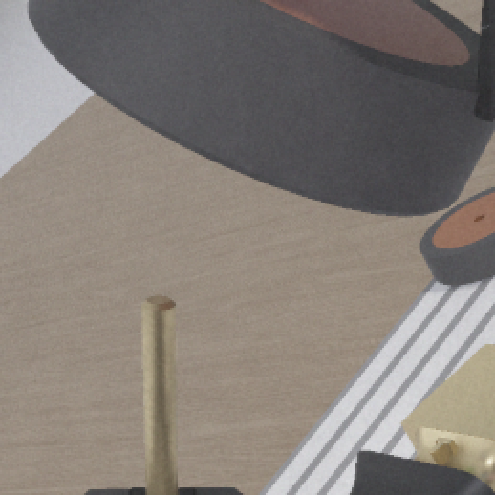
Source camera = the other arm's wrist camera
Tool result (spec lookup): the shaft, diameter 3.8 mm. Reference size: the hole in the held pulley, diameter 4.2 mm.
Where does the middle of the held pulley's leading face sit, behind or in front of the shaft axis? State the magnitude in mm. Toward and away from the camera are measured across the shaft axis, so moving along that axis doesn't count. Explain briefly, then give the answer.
Leading end at (246, 100), shaft at (158, 299)
Gap along the axis ≈ 19.4 mm
Pushed straight on, it lands at (243, 279)
Its miss has a component of 19.3 px away from the viewer
Scale that way ≈ 3.09 px/mm
Offset = 19.3 / 3.09 = 6.2 mm
=> 6.2 mm behind
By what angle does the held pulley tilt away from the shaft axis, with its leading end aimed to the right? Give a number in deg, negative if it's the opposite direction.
-23
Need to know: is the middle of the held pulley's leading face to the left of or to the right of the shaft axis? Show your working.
Leading end at (246, 100), shaft at (158, 299)
Gap along the axis ≈ 19.4 mm
Pushed straight on, it lands at (243, 279)
Its miss has a component of 85.4 px to the right
Scale that way ≈ 9.09 px/mm
Offset = 85.4 / 9.09 = 9.4 mm
=> right
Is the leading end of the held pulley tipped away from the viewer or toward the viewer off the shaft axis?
away
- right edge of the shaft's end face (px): (170, 299)
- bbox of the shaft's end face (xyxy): [146, 295, 170, 304]
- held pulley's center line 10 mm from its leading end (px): (286, 6)
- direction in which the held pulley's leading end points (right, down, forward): [-0.37, 0.75, 0.55]
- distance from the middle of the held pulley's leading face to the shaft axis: 11.3 mm
